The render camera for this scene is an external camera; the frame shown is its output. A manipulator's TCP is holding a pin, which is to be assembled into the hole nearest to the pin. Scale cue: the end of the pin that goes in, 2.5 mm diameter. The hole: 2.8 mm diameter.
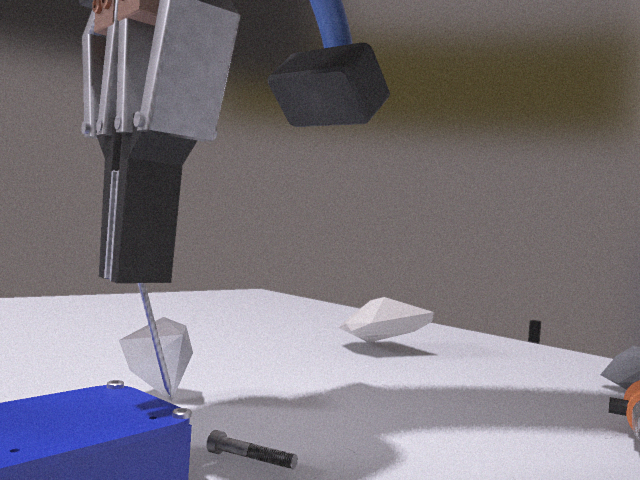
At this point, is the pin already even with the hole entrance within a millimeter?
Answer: No
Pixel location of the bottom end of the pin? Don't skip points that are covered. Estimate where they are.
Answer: (170, 396)
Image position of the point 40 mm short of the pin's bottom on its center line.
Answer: (143, 292)
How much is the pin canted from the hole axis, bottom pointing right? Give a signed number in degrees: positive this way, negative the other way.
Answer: 16.4
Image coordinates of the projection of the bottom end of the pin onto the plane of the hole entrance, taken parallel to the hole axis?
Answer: (169, 413)
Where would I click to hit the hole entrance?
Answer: (152, 418)
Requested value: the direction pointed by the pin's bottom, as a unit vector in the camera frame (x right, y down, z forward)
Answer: [0.18, 0.96, 0.22]
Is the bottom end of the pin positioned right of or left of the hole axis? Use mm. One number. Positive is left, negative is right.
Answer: -6
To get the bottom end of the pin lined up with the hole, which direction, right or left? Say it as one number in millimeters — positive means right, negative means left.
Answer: -6
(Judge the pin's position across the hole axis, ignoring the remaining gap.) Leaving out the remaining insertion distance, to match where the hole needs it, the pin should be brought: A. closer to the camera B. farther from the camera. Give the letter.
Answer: A
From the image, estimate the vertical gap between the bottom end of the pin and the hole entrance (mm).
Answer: 7 mm
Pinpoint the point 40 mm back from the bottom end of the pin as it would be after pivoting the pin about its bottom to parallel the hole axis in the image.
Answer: (177, 286)
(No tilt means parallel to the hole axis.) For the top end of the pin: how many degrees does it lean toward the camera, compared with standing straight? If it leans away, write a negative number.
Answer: +7.6°
